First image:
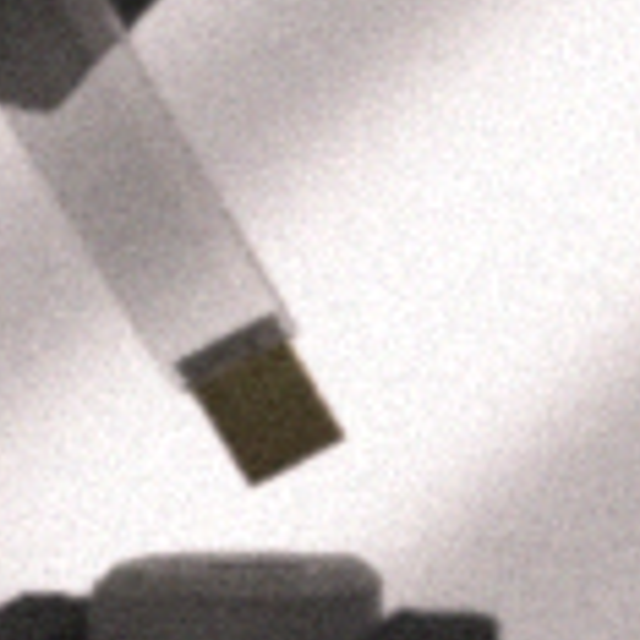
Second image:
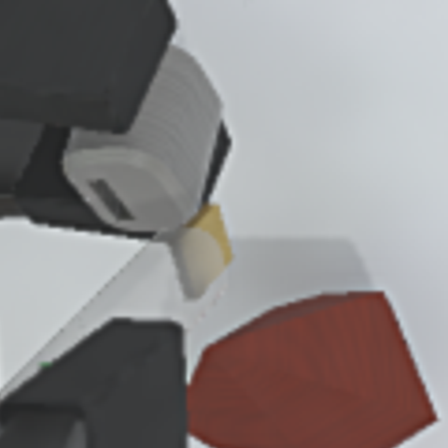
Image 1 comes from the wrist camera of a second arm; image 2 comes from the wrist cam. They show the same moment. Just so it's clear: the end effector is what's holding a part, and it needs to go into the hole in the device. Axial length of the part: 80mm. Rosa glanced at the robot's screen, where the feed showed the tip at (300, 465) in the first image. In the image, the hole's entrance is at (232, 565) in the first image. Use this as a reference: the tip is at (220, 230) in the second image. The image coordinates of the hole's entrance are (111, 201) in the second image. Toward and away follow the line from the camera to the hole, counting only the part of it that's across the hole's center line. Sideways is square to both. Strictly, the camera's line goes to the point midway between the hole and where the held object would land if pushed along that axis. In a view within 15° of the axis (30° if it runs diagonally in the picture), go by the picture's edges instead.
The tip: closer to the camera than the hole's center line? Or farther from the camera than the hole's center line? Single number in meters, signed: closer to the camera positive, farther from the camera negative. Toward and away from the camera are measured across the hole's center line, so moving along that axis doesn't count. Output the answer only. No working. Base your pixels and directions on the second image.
0.011
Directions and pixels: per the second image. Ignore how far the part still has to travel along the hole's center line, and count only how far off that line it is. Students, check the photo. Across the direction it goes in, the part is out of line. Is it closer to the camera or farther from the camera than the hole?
Closer
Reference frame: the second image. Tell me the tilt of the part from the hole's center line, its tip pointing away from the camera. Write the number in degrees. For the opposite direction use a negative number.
23
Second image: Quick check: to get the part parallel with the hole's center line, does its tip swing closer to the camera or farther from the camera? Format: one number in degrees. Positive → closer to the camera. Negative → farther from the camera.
23
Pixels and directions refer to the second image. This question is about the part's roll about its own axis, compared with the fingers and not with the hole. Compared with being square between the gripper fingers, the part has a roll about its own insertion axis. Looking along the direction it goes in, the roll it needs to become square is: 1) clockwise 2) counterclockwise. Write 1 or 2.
1
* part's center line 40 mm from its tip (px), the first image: (76, 91)
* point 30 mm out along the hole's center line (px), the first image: (225, 216)
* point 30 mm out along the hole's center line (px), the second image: (65, 355)
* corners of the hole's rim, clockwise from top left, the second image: (85, 180), (104, 179), (136, 220), (117, 221)
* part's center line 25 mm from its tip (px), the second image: (150, 307)
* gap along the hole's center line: 0.007 m
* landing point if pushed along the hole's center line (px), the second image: (229, 194)
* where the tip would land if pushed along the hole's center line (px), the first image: (301, 538)
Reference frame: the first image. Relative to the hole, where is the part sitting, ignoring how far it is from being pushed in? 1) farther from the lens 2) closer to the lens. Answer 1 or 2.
1
